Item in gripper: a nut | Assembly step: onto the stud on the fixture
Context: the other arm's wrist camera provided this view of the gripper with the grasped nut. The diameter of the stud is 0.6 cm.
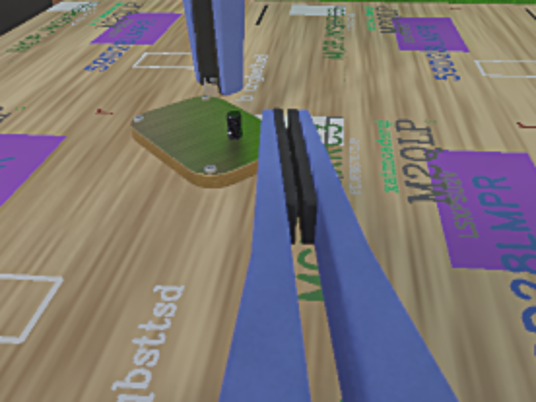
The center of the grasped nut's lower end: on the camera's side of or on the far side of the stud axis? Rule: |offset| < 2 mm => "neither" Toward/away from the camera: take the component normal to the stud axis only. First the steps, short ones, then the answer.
Leading end at (217,92), stud at (233,113)
Gap along the axis ≈ 6.3 mm
Pushed straight on, it lands at (218,107)
Its miss has a component of 6.9 px away from the camera
Scale that way ≈ 1.11 px/mm
Offset = 6.9 / 1.11 = 6.2 mm
So: Far side

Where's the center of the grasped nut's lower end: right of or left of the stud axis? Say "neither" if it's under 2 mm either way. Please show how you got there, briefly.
Leading end at (217,92), stud at (233,113)
Gap along the axis ≈ 6.3 mm
Pushed straight on, it lands at (218,107)
Its miss has a component of 14.9 px left
Scale that way ≈ 2.62 px/mm
Offset = 14.9 / 2.62 = 5.7 mm
So: Left
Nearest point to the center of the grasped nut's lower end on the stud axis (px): (232,98)
